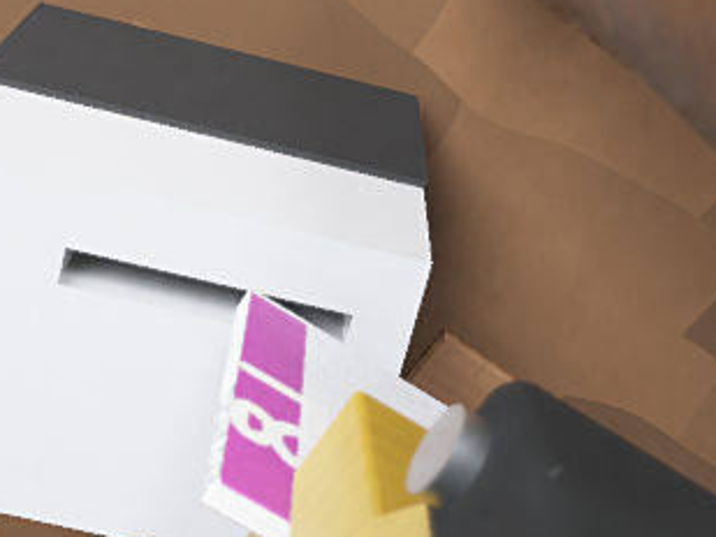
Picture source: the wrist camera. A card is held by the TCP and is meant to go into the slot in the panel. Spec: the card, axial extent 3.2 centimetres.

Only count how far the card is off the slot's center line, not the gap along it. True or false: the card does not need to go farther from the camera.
True
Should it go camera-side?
Yes.
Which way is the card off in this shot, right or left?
It's off to the right.
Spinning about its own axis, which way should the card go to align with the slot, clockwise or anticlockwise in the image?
It should go anticlockwise.
